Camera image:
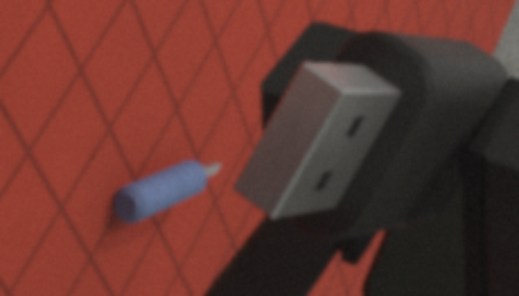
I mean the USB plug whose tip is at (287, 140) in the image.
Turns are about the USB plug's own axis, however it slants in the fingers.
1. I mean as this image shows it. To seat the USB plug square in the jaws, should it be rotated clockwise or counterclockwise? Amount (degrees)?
17° counterclockwise

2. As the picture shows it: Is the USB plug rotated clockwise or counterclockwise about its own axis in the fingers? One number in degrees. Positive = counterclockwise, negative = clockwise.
-17

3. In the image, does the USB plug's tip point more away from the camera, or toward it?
Toward

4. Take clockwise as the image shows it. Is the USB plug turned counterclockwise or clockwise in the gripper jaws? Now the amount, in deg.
17° clockwise
